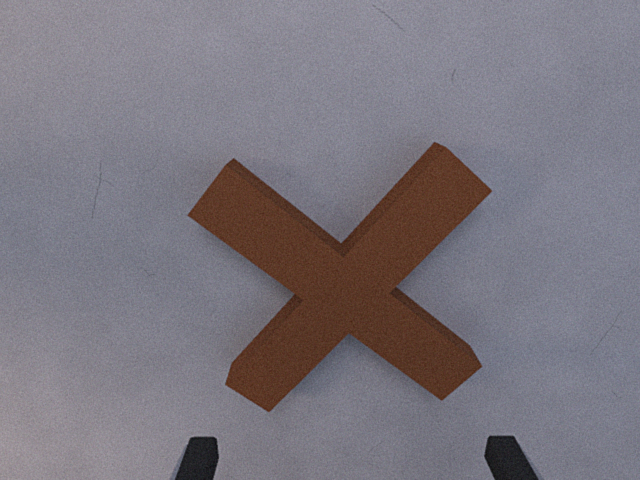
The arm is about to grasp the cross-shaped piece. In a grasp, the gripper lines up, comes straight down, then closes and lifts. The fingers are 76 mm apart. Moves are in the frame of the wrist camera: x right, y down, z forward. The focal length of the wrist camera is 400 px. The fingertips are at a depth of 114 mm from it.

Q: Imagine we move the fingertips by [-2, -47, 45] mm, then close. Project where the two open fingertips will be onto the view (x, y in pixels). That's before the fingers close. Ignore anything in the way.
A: [240, 270] and [432, 269]

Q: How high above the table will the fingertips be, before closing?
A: 5 mm

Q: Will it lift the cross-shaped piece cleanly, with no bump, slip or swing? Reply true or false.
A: true
